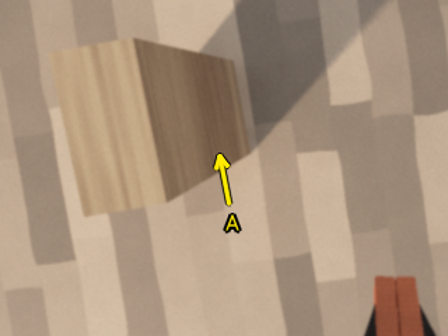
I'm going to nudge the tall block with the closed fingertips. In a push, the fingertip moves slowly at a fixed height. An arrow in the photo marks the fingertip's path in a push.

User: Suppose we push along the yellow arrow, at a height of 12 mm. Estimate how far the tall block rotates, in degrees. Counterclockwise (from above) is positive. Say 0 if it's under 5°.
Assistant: 0

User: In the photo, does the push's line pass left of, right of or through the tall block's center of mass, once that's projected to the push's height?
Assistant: Through it

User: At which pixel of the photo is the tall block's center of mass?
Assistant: (178, 117)

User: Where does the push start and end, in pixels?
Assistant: From (229, 203) to (219, 156)
